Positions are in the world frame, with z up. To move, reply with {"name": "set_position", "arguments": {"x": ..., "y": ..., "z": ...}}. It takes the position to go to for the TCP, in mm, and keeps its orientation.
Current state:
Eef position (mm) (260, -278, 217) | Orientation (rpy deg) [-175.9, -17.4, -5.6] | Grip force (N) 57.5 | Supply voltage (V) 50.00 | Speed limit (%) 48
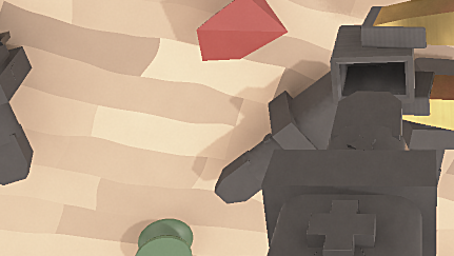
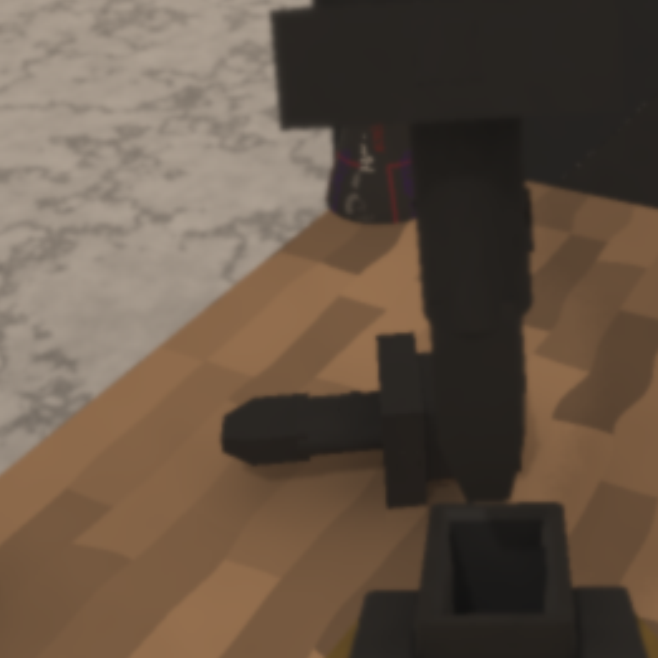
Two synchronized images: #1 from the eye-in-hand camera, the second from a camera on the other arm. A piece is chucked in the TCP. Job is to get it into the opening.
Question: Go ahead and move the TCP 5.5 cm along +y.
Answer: {"name": "set_position", "arguments": {"x": 260, "y": -223, "z": 217}}
